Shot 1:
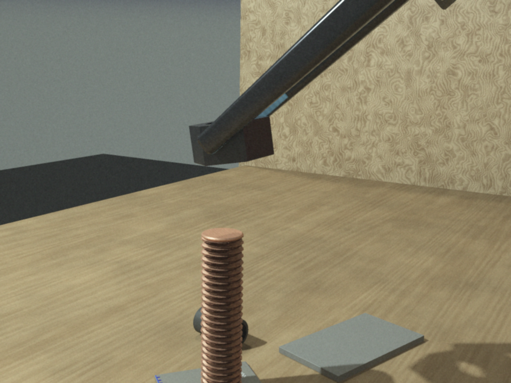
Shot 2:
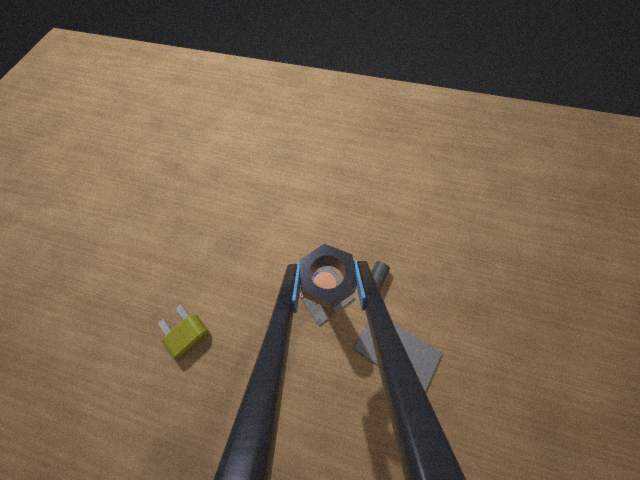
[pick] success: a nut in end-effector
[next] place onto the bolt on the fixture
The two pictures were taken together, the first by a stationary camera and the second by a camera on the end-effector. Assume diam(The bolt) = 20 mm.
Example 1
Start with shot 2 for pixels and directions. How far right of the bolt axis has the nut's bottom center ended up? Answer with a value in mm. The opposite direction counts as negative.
2.6
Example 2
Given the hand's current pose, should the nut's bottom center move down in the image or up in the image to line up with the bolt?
up
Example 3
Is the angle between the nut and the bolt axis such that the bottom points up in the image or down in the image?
down
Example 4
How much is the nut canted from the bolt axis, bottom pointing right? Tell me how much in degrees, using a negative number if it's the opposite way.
0
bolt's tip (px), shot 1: (222, 233)
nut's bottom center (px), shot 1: (233, 158)
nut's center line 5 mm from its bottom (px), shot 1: (232, 147)
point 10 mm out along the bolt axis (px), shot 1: (222, 211)
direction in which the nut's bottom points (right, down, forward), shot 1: [0.13, 0.98, 0.17]
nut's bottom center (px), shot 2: (327, 280)
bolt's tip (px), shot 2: (324, 283)
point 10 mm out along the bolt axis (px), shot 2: (324, 281)
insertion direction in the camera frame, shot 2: [0.04, 0.34, 0.94]
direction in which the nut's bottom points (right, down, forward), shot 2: [0.04, 0.48, 0.88]
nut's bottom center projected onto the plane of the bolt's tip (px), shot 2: (328, 288)
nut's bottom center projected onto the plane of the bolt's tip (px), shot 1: (232, 232)
